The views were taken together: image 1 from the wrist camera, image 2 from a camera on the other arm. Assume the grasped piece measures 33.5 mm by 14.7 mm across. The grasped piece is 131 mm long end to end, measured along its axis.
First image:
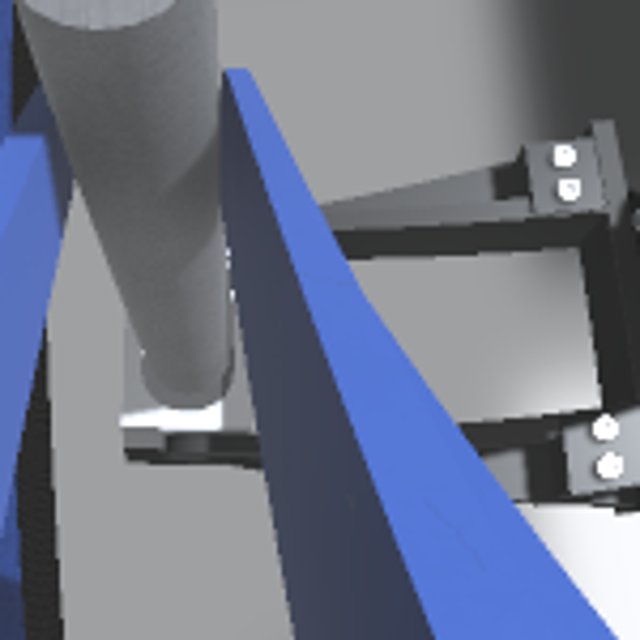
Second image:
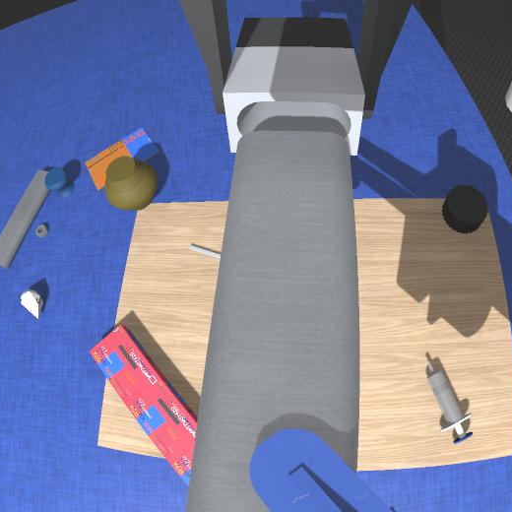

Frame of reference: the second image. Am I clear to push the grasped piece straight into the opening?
No. Tilt the grasped piece's tail end 5° nearer to the camera, pivoting on its tip. Then guide it straight in.
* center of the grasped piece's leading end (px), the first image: [188, 308]
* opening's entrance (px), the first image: [187, 324]
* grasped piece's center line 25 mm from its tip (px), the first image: [180, 269]
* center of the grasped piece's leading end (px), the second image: [293, 149]
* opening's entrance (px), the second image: [293, 124]
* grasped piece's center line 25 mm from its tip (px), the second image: [290, 218]
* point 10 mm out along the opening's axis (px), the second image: [293, 144]
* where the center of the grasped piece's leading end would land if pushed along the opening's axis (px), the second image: [293, 125]
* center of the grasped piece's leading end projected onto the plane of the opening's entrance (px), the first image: [185, 323]
